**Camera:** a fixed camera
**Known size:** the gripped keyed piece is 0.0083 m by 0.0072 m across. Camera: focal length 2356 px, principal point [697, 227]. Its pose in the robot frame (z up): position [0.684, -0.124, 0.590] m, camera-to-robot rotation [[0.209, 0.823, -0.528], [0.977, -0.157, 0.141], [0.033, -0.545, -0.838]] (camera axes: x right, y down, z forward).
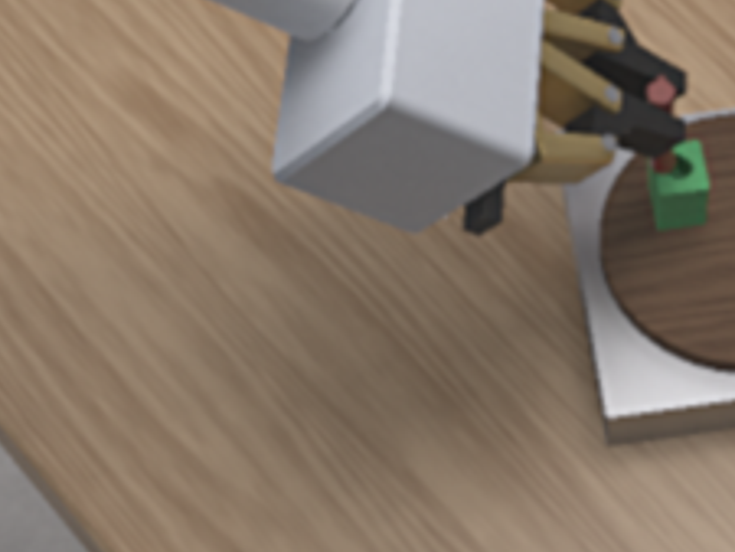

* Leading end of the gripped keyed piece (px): [662, 163]
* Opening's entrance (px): [679, 167]
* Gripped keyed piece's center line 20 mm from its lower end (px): [662, 127]
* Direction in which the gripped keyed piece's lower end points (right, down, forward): [0.00, 0.47, 0.88]
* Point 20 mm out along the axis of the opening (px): [681, 126]
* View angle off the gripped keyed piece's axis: 29.9 degrees
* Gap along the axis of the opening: 2.3 mm
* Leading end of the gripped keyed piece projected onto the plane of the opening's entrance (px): [662, 167]
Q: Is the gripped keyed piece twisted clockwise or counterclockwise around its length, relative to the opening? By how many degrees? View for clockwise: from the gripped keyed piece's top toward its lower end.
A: Hard to tell from this view: probably between 39.0 degrees clockwise and 7.0 degrees clockwise. A closer look or another angle would help.
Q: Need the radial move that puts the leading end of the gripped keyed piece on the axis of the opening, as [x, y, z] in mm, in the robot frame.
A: [0.8, 4.6, 0.0]
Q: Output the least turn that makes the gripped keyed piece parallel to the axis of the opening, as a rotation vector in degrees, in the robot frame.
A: [-3, -4, 0]
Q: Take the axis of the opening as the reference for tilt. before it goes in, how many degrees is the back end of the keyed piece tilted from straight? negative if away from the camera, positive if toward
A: +4.8°
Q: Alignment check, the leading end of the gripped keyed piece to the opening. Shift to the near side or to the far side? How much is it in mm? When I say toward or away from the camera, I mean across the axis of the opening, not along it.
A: 0.3 mm to the far side
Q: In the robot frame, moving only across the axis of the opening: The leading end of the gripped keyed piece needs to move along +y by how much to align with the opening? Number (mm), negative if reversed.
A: 4.6
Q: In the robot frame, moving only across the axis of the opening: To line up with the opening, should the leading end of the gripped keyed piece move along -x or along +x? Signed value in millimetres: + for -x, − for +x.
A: -0.8
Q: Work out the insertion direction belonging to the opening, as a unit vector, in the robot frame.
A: [0.00, 0.00, -1.00]
